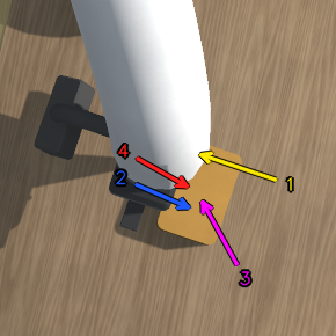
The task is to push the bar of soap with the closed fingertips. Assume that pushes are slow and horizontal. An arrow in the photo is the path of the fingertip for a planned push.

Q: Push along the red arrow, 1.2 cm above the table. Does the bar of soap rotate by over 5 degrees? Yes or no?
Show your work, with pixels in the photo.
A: The push goes from [137, 158] to [186, 186].
In the photo, it goes mostly right.
The center of mass is at [198, 192].
The push's line passes through the center of mass.
Pushing right, through the center of mass, slides it with almost no turn.
Answer: No
